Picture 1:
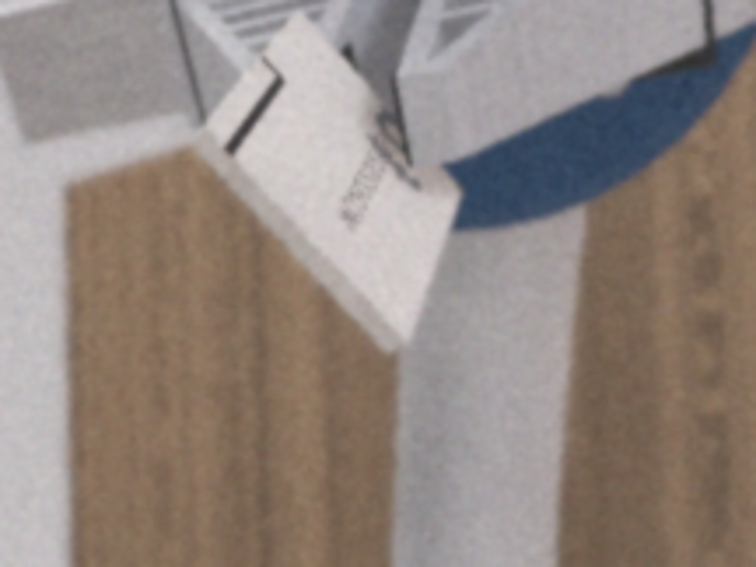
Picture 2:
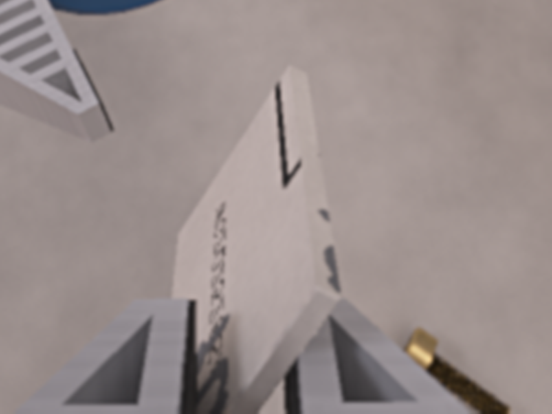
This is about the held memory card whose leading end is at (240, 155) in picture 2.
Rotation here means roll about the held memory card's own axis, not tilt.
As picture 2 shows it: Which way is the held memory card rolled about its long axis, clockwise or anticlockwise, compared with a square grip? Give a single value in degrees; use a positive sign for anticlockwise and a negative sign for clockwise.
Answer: -30

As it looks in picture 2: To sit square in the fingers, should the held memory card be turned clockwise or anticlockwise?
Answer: Anticlockwise

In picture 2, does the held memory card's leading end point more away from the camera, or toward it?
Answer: Away

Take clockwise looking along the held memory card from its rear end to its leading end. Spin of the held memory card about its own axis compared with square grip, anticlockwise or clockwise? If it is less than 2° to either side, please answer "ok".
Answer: Clockwise

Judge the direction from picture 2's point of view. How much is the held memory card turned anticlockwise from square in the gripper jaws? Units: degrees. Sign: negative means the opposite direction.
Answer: -30
